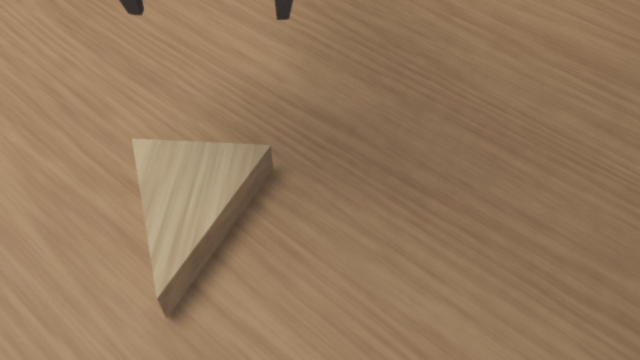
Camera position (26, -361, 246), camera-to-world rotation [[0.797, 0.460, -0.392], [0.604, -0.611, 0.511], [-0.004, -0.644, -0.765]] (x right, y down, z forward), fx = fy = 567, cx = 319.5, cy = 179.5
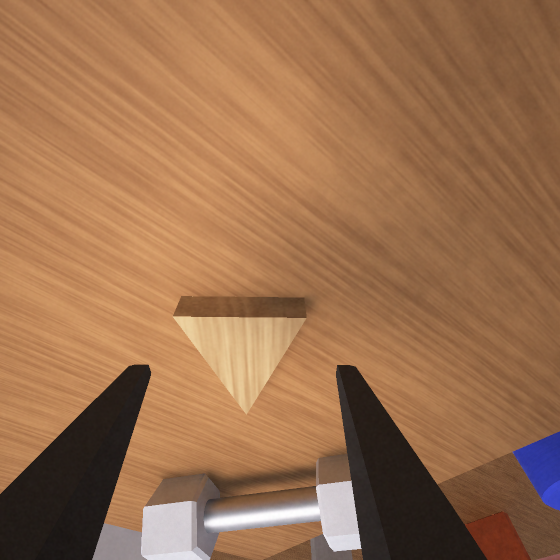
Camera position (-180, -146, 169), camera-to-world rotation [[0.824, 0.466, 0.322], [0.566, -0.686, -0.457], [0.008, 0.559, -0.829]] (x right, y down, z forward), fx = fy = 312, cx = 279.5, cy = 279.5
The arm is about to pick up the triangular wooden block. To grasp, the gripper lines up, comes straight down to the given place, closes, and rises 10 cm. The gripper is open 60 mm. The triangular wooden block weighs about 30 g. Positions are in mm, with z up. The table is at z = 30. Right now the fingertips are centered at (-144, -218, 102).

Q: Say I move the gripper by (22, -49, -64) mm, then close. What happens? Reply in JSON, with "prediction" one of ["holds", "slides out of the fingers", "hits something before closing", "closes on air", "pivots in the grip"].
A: {"prediction": "holds"}

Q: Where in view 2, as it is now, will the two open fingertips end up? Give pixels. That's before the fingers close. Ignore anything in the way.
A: (191, 342) and (294, 342)

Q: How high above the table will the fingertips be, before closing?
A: 8 mm
